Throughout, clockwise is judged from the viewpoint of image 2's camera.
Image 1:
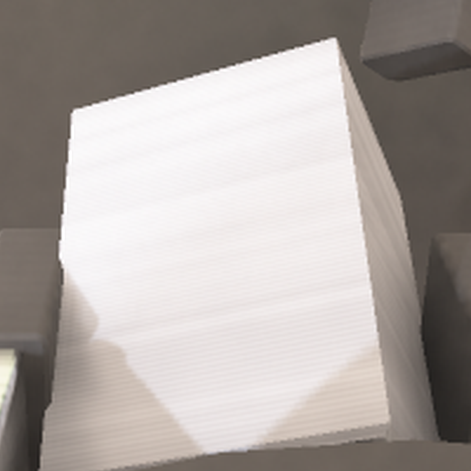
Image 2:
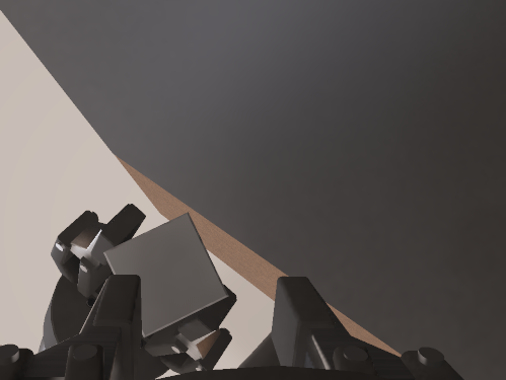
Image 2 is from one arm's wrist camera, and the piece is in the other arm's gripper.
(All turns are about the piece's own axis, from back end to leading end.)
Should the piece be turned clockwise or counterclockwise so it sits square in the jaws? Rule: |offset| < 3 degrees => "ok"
Counterclockwise
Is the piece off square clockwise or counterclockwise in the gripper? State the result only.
Clockwise
